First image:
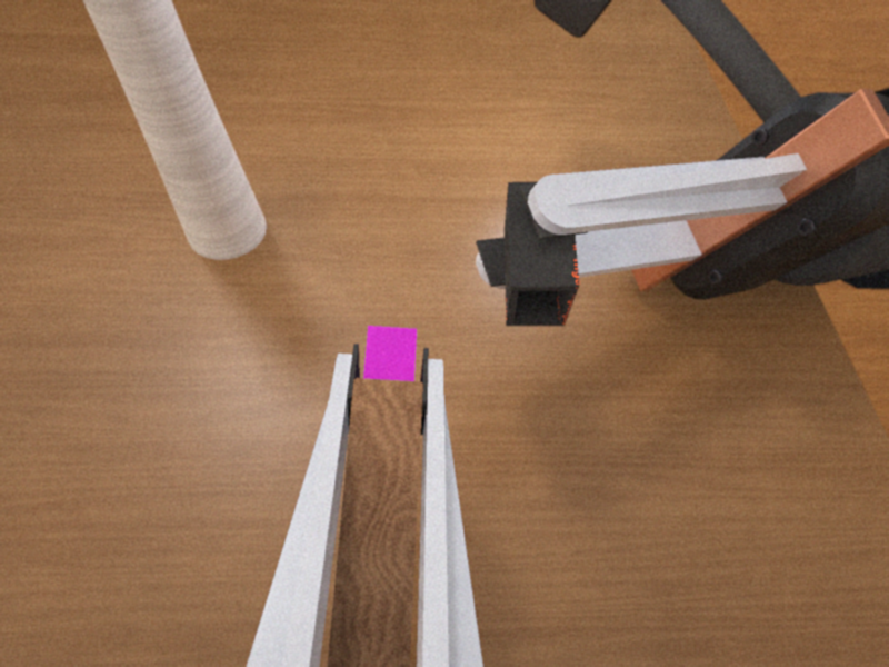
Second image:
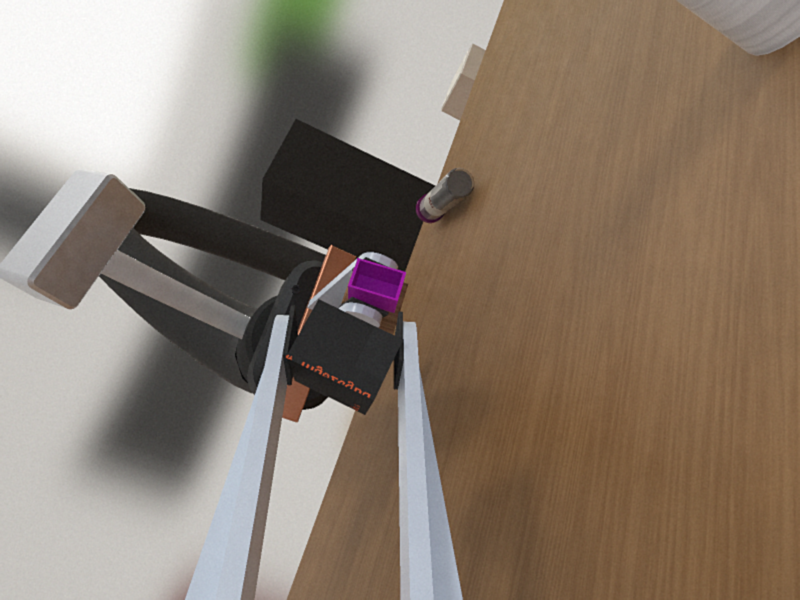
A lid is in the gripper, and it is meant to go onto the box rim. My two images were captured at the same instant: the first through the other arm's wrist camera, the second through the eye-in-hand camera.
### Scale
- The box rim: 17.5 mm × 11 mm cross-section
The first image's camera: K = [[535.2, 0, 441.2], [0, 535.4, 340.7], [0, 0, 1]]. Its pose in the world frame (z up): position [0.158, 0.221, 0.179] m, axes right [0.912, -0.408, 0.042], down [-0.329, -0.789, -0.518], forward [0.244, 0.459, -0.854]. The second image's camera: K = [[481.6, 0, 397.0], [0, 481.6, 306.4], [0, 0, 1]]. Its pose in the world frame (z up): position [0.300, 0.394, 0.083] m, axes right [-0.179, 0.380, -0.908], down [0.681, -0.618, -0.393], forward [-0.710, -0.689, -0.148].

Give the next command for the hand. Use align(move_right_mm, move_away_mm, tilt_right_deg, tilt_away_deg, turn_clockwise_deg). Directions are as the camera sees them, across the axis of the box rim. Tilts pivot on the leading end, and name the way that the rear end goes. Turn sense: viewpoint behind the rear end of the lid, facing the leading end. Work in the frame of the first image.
align(-36.1, -4.4, 0, -2, -9)
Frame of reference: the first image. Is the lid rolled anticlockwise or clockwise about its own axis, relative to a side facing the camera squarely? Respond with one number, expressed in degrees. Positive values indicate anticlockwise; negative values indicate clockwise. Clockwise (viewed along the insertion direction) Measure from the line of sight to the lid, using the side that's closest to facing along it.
+7
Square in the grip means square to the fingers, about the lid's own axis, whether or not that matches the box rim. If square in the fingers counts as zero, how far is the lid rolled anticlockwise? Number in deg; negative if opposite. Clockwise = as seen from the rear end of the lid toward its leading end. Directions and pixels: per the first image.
-23
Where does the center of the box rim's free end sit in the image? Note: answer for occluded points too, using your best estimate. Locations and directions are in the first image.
[392, 340]
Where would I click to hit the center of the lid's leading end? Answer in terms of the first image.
[539, 308]
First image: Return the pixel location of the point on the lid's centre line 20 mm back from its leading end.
[536, 240]
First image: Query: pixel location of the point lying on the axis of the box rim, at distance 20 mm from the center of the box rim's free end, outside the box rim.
[397, 267]
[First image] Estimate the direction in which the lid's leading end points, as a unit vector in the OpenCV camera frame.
[-0.03, 0.92, -0.39]
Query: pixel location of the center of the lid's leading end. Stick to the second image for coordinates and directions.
[342, 373]
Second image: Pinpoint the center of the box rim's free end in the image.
[377, 279]
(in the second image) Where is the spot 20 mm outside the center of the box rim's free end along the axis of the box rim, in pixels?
[380, 253]
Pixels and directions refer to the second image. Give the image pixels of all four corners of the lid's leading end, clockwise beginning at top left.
[320, 333], [388, 366], [365, 415], [294, 381]
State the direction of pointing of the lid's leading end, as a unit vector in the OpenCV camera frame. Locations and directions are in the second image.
[-0.13, 0.32, 0.94]
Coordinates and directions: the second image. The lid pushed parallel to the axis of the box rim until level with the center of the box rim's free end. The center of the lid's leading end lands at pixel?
[343, 380]
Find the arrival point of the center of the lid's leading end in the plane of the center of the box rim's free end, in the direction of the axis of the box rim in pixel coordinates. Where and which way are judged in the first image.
[541, 349]
